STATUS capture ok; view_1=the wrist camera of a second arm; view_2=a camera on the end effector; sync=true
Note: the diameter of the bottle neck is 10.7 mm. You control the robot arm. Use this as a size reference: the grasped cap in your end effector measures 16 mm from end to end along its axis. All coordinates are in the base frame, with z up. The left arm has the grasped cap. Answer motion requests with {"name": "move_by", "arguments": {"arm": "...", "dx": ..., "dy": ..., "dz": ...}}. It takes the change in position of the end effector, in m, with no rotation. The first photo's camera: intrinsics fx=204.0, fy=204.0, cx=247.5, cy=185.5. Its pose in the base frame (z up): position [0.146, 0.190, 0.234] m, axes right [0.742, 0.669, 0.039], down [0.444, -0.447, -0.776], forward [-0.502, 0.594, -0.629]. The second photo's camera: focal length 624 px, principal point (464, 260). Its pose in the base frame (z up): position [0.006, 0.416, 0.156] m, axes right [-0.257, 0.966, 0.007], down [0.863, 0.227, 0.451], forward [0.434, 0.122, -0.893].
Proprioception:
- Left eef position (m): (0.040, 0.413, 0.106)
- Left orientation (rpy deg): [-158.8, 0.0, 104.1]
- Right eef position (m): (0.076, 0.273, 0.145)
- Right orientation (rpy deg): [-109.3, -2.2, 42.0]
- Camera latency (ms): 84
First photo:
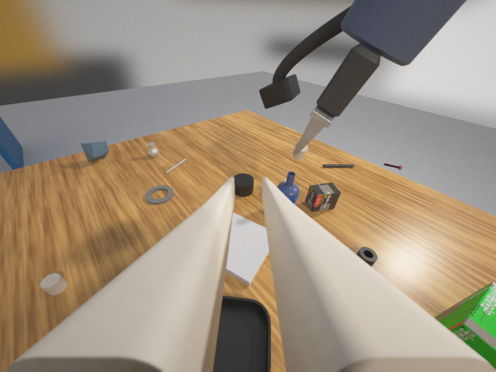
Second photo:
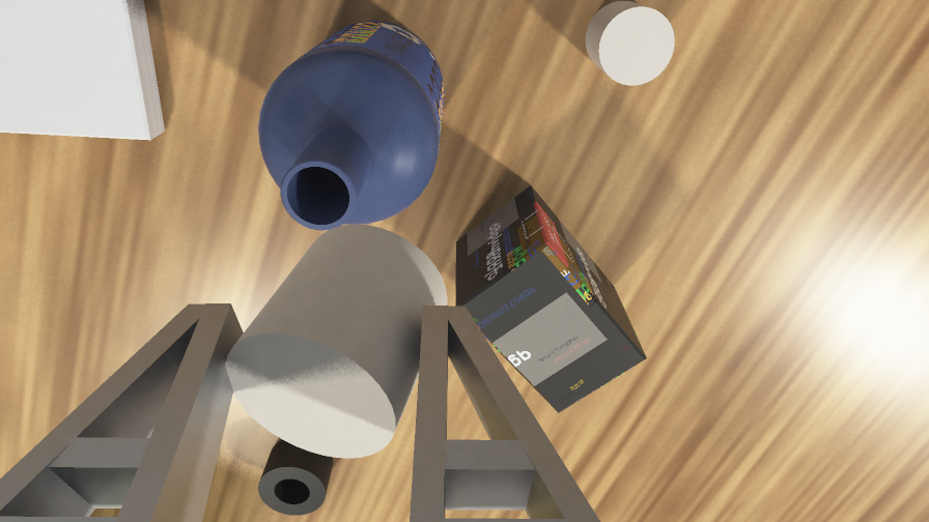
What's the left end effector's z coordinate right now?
0.106
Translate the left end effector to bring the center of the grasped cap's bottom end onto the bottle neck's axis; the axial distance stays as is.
{"name": "move_by", "arguments": {"arm": "left", "dx": 0.002, "dy": -0.011, "dz": 0.000}}
